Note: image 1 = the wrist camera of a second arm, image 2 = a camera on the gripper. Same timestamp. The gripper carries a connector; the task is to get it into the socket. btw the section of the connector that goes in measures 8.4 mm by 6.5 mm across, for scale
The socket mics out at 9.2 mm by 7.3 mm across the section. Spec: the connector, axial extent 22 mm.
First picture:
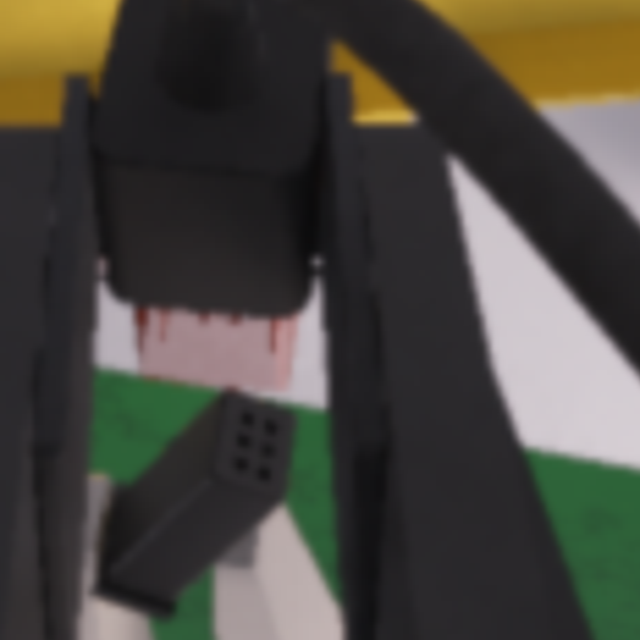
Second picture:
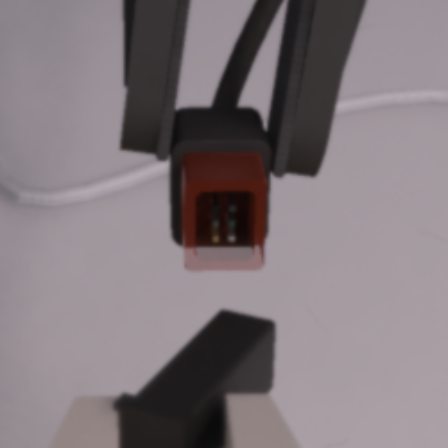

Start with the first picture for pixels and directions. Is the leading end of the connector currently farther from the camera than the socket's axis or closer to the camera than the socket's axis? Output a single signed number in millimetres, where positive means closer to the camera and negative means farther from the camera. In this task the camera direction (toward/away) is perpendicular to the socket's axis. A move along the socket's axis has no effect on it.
-3.7
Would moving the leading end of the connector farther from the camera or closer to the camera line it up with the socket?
Closer
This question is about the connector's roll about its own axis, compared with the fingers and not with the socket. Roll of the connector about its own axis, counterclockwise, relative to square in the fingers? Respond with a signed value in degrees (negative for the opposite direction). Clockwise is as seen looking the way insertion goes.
0
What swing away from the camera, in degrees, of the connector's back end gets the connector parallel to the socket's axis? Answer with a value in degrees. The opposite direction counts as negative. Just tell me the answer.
-5
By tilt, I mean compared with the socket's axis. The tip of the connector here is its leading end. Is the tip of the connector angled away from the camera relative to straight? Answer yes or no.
no
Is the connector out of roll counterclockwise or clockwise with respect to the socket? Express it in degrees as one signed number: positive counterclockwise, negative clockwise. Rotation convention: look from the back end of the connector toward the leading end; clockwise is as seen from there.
0
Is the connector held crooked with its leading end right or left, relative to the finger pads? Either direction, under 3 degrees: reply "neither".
Right
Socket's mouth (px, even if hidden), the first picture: [225, 311]
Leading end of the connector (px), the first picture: [256, 442]
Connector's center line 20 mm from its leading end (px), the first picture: [148, 545]
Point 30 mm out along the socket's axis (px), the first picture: [237, 536]
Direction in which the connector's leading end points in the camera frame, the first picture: [0.45, -0.53, -0.72]
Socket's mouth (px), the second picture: [224, 226]
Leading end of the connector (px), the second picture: [247, 348]
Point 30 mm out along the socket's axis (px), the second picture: [242, 350]
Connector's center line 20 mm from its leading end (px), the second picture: [159, 446]
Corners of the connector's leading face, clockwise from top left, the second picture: [219, 306], [277, 319], [274, 389], [218, 375]
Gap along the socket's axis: 22.7 mm
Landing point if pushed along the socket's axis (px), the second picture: [233, 256]
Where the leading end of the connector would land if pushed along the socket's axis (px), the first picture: [249, 264]
